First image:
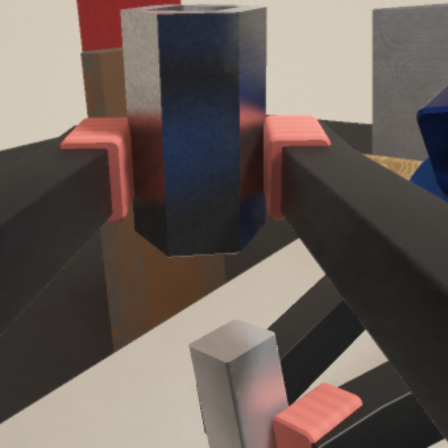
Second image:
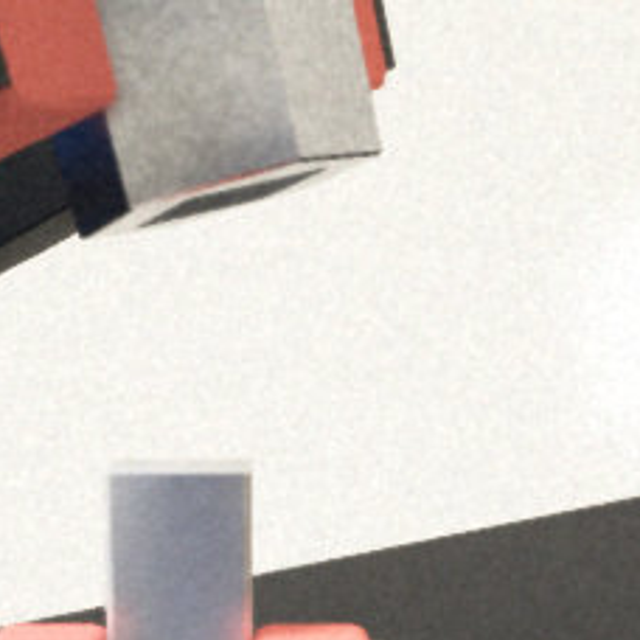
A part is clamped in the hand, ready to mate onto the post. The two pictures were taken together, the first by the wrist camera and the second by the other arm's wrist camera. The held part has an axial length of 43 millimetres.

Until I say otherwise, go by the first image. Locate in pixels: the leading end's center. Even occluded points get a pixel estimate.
(200,228)

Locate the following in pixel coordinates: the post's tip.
(231,339)

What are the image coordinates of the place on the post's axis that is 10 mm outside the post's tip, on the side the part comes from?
(222,290)

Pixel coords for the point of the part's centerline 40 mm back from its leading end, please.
(195,24)

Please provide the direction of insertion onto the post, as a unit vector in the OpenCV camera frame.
[0.18, 0.98, 0.09]

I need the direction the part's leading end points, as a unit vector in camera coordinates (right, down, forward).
[0.01, 0.96, 0.28]

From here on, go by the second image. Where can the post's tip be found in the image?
(180,465)

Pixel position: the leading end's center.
(229,198)

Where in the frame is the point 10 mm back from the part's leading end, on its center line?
(197,69)

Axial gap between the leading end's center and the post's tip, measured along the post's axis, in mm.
22 mm

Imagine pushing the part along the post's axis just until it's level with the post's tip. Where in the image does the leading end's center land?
(229,466)

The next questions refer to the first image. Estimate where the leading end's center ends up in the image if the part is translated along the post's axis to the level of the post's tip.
(220,332)

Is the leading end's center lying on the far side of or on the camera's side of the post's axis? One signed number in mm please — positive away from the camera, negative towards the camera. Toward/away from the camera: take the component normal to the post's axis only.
+4

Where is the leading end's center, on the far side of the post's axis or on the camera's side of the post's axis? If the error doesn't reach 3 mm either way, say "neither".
far side

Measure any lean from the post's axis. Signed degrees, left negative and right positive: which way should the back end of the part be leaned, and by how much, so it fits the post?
-9°

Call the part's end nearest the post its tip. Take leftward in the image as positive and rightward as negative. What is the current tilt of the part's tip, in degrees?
9°

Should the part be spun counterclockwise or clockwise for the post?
Clockwise

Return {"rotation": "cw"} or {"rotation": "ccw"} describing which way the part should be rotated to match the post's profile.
{"rotation": "cw"}

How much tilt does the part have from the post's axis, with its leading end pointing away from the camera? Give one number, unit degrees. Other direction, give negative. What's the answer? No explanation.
+12

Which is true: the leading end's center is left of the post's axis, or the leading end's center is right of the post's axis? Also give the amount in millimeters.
left, 2 mm

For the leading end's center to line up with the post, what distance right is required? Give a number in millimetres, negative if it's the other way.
+2

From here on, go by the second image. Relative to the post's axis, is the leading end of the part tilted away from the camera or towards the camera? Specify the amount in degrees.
0°

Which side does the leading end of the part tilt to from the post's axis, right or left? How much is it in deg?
right, 15°

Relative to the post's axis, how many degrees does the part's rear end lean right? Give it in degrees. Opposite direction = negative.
-15
